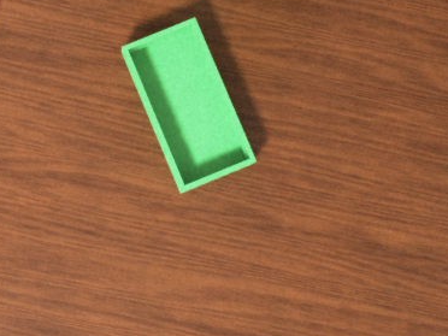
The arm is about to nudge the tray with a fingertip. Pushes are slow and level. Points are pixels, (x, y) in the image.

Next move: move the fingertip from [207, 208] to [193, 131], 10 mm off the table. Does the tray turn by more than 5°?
No
